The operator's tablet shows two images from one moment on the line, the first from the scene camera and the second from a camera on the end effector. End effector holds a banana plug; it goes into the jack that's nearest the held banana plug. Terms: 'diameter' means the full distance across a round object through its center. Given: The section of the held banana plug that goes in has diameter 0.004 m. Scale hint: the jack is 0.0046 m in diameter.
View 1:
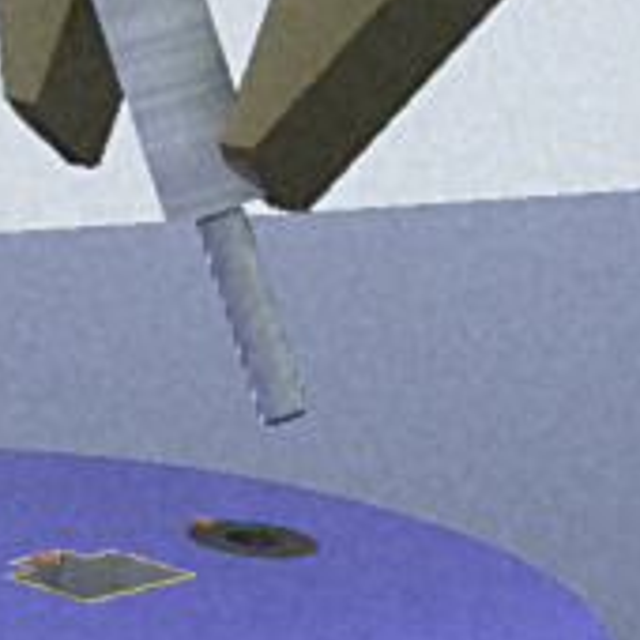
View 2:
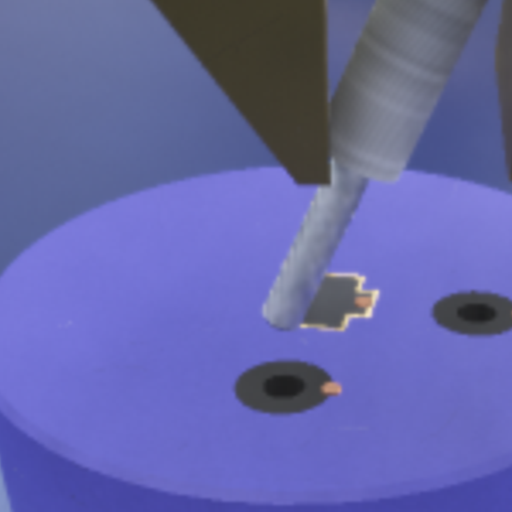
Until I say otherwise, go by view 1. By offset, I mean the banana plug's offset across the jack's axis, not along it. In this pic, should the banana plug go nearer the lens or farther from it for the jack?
Nearer

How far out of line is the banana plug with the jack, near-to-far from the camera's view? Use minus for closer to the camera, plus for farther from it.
+3.0 mm

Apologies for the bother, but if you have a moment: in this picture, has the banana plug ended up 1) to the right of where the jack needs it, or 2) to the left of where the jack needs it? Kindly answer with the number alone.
1

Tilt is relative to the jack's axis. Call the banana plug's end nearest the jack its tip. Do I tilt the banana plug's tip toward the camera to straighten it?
No.

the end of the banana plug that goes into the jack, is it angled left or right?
right

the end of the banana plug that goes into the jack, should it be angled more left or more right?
left
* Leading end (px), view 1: (286, 420)
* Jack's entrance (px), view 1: (252, 539)
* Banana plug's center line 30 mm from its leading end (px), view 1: (171, 66)
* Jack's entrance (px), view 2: (283, 386)
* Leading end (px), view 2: (278, 323)
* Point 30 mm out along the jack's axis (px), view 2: (267, 101)
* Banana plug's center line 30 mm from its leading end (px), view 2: (416, 30)
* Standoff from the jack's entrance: 9.4 mm
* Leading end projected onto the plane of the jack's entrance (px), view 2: (283, 404)
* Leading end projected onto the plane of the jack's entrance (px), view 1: (270, 531)

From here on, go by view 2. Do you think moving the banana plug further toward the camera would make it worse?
Yes

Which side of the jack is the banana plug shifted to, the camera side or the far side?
The camera side, 3.3 mm.
